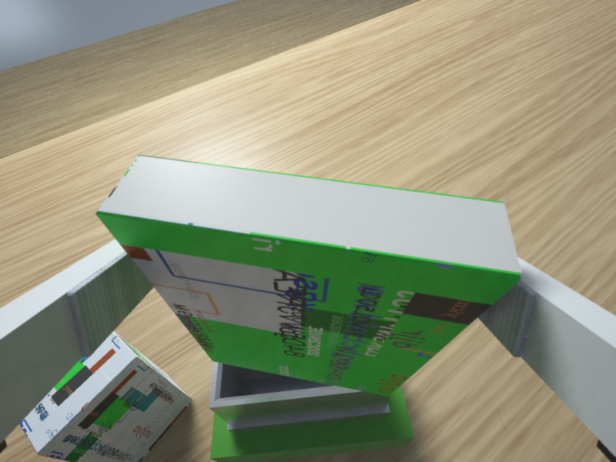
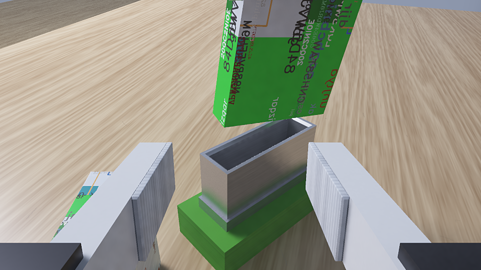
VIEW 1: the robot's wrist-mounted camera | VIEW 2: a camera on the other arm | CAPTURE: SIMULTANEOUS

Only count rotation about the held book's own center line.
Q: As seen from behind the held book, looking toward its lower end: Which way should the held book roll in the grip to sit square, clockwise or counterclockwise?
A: Counterclockwise

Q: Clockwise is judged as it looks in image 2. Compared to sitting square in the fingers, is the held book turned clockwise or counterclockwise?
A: Clockwise

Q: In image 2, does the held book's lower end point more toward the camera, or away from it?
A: Away

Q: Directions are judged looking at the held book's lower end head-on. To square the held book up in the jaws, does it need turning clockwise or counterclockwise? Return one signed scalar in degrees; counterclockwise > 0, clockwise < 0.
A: -10

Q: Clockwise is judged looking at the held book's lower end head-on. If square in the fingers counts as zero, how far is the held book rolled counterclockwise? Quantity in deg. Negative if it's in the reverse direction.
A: 10
